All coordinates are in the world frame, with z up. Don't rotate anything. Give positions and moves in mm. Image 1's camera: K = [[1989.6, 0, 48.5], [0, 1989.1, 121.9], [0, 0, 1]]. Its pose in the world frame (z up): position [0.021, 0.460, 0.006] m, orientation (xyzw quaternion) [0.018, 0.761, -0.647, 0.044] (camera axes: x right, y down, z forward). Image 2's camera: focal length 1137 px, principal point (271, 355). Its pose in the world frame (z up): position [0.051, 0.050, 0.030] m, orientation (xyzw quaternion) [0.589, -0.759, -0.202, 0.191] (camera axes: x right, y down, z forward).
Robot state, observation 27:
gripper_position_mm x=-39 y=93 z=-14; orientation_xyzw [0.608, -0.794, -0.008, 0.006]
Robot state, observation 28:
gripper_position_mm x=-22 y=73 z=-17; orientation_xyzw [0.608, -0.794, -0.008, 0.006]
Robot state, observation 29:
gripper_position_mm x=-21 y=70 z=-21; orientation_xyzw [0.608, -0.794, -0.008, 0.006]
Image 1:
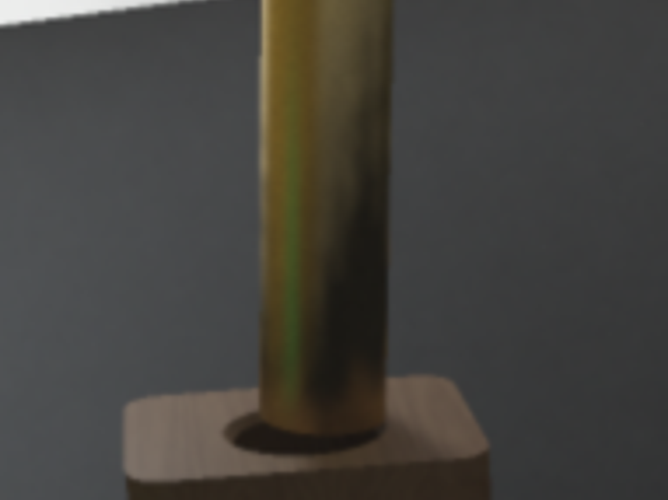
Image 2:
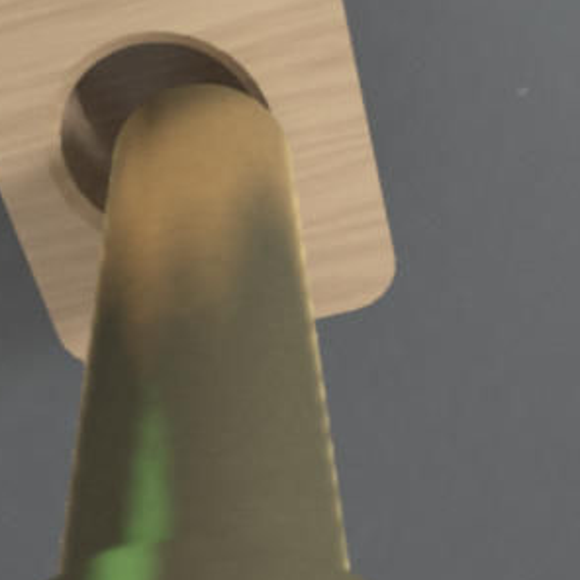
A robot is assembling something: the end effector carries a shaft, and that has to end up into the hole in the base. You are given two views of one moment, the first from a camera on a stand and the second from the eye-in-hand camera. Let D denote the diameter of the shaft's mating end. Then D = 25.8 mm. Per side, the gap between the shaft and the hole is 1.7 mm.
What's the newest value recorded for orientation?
[0.608, -0.794, -0.008, 0.006]
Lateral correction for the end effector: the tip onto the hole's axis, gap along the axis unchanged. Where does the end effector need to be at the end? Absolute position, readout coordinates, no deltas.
x=-17 y=75 z=-21
